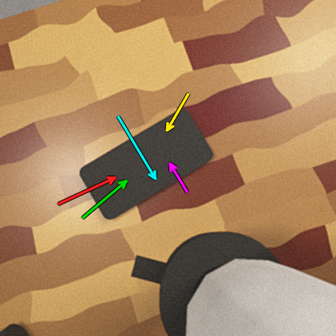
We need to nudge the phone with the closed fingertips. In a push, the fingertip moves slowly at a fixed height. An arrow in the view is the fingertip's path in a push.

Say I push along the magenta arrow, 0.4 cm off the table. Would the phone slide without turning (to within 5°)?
No

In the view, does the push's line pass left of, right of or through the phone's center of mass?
Right of it

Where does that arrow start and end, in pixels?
From (187, 191) to (170, 163)
